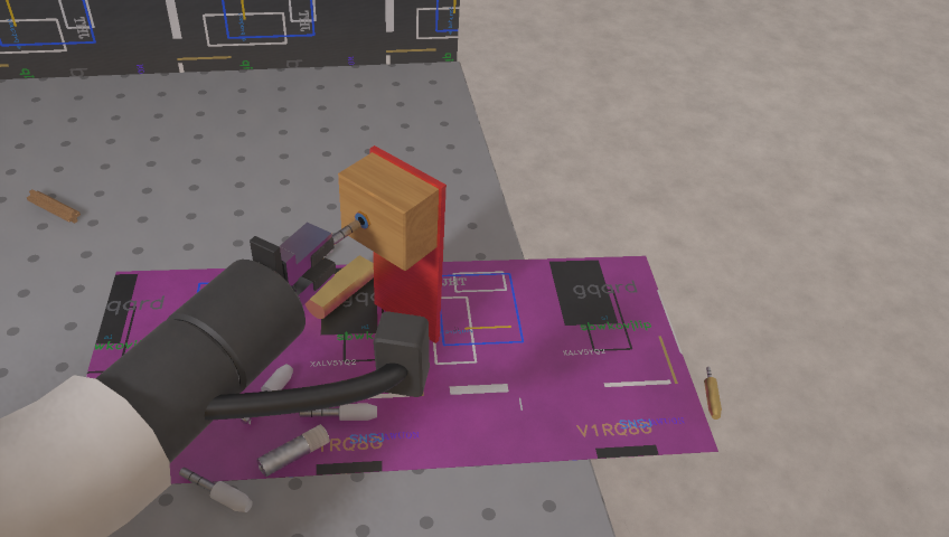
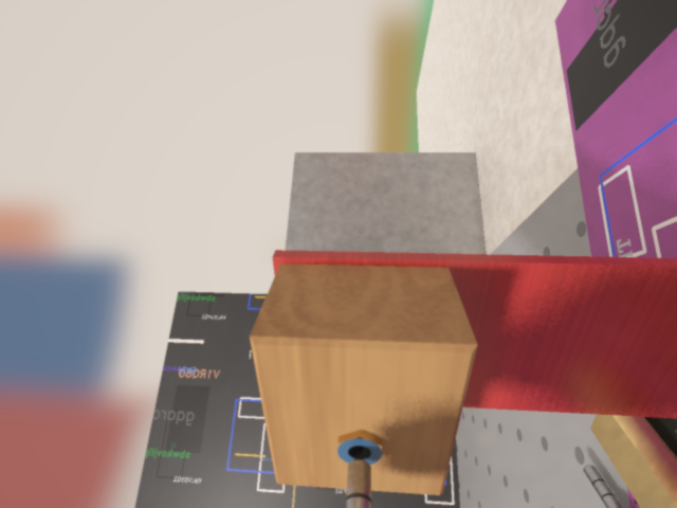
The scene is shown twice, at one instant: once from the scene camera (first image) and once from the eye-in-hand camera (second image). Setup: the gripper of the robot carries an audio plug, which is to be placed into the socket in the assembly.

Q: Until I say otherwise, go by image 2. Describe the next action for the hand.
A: It's lined up and straight, so push it straight in.
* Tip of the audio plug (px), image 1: (358, 223)
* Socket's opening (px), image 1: (361, 220)
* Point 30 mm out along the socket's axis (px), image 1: (330, 241)
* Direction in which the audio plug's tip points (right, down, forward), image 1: [0.62, -0.51, 0.60]
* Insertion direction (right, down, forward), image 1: [0.62, -0.51, 0.60]
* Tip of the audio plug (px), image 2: (359, 463)
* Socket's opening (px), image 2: (359, 452)
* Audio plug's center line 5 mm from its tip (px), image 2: (359, 482)
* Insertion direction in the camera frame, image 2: [0.07, -0.49, 0.87]
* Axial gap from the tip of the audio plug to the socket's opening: 3.2 mm
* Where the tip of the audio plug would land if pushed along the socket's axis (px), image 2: (359, 452)
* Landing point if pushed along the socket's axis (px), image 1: (361, 220)
